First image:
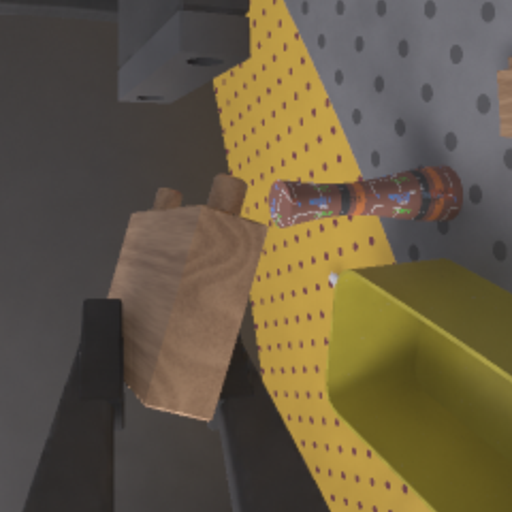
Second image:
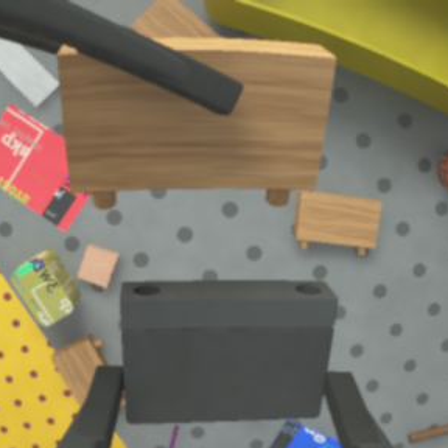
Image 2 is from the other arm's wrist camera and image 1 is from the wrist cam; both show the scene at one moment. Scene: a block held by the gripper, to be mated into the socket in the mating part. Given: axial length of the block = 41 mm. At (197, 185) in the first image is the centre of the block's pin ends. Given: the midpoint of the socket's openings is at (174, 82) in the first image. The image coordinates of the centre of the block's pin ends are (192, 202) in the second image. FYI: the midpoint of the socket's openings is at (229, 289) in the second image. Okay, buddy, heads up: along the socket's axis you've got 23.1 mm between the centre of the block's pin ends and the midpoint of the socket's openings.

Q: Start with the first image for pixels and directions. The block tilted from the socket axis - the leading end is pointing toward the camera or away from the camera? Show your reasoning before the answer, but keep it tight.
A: If it were straight, the block would be seen about 87° from end-on
It's seen about 82° from end-on
Its rear end leans 87 - 82 = 5° toward the camera, so its leading end points away from the camera
Answer: Away
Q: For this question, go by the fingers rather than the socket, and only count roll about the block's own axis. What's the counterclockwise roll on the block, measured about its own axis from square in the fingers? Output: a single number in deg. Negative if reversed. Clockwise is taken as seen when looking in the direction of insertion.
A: -10
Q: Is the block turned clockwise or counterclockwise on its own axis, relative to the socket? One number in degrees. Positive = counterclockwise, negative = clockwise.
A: +1
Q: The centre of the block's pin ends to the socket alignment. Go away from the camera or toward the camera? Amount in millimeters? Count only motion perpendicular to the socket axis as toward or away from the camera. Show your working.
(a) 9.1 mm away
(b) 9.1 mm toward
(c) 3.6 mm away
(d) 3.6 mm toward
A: The first image: leading end at (197, 185), socket at (174, 82)
The second image: leading end at (192, 202), socket at (229, 289)
Let g be the gap along the axis, d the offset away from the first image's camera, and s the offset to the right in the first image
s ≈ 4.9 mm
In the first image it looks 20.9 mm out along the axis: 0.98 g + 0.19 d = 20.9
In the second image it looks -10.3 mm across the axis (right is positive): 0.9 d - 0.43 s = -10.3
Solving: g = 23.1 mm, d = -9.1 mm
Answer: a
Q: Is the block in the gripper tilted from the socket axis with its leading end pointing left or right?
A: Right
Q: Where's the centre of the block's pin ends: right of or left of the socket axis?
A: Right
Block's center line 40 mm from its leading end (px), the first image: (143, 373)
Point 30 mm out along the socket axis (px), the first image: (173, 218)
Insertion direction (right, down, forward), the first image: [0.00, -0.99, -0.14]
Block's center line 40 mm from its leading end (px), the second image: (197, 47)
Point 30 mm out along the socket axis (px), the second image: (234, 177)
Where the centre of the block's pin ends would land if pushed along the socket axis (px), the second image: (190, 286)
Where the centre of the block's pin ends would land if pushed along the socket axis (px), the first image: (197, 74)
